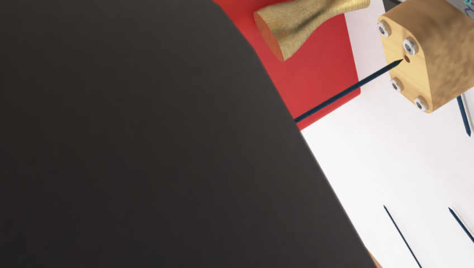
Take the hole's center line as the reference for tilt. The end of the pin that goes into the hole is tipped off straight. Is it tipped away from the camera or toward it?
toward

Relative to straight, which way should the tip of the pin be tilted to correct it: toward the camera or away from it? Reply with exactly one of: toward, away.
away

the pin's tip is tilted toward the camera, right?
yes

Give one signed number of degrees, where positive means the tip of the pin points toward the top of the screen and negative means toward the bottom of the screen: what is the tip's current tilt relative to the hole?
-2

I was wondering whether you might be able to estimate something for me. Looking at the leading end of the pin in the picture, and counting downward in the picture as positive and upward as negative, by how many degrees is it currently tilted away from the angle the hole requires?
+2°

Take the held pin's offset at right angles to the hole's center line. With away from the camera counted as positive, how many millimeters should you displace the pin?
-1.8 mm

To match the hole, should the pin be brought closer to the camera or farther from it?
Closer
